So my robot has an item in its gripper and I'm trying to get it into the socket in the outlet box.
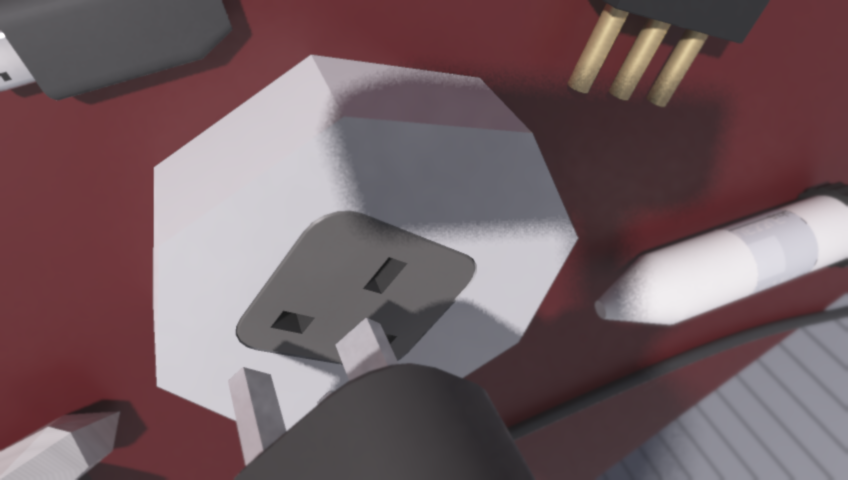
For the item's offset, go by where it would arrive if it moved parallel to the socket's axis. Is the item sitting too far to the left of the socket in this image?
Yes
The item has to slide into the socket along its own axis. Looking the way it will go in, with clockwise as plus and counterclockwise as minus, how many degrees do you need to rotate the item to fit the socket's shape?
-12°
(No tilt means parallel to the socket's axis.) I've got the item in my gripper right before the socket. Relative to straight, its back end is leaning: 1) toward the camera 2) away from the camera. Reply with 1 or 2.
2
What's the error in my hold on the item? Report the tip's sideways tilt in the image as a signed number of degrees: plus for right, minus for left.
-2°
